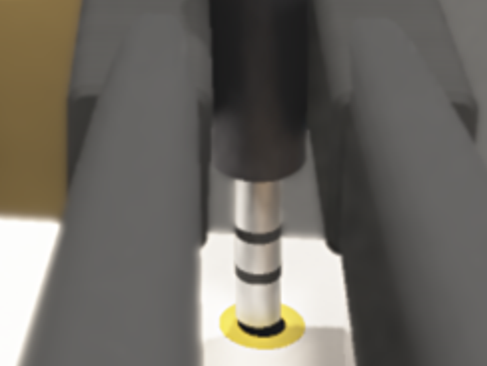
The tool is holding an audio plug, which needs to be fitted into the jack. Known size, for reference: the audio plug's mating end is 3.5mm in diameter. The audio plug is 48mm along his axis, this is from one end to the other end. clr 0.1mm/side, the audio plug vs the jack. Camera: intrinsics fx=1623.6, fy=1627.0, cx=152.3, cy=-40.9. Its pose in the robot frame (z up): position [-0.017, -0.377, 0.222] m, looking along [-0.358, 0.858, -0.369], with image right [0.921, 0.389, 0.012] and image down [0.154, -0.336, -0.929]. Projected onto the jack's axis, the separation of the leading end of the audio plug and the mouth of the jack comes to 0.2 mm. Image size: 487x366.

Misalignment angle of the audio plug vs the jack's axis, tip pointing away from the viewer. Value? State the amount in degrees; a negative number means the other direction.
2
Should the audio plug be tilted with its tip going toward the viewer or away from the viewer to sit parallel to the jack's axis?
Toward
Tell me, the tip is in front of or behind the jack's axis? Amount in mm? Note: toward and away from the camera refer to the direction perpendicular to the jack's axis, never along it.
0.4 mm behind
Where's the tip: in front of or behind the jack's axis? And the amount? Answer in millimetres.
0.4 mm behind
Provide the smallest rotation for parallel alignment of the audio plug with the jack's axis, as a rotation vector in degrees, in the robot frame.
[-2, 2, 0]
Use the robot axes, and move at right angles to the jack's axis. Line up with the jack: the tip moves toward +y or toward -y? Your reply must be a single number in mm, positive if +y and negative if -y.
-0.3
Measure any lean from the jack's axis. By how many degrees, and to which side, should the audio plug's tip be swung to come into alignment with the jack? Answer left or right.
2 degrees, left
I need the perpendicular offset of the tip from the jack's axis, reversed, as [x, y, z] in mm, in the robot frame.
[0.4, -0.3, 0.0]
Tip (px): (258, 318)
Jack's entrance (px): (261, 324)
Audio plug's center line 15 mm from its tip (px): (258, 145)
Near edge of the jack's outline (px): (261, 338)
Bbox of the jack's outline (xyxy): [237, 310, 286, 338]
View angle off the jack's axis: 56°
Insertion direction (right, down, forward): [-0.01, 0.93, 0.37]
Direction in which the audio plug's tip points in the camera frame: [0.03, 0.92, 0.39]
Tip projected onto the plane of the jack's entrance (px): (258, 320)
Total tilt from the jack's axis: 3°
